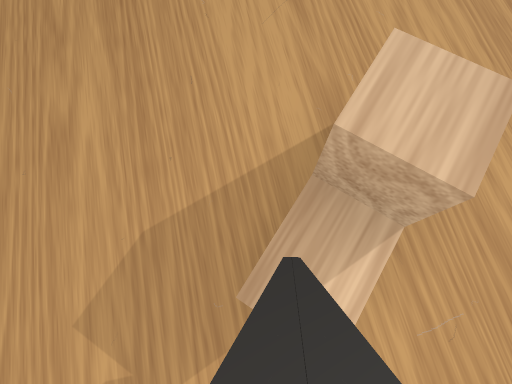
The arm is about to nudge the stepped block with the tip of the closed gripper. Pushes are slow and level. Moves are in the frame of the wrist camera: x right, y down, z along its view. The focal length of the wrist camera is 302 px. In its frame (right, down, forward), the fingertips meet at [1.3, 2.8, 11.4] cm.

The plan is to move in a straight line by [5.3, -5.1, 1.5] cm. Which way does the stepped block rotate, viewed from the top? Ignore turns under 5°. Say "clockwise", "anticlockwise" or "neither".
neither
